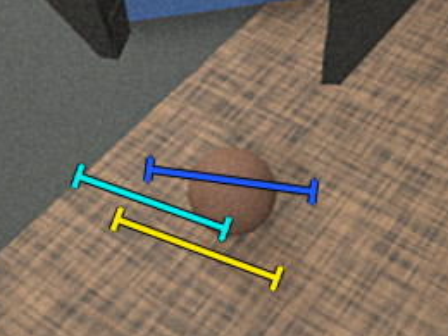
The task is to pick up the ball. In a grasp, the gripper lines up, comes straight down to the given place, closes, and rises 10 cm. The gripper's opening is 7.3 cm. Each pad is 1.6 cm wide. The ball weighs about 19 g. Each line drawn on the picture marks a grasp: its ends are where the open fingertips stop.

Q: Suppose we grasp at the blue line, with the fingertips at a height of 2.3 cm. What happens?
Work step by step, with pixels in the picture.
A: Open fingertips: [149, 169] and [313, 191]
Way in: clear.
The fingers overlap it by 1.6 cm from their tips.
Width at the pads: 3.7 cm
Once gripped, the pads press on it about 10° from head-on.
Weight: about 19 g
Center of mass: [232, 191], 0.3 cm horizontally from the middle of where it's gripped
The pads can hold that.
Answer: It's held firmly, and lifts cleanly.
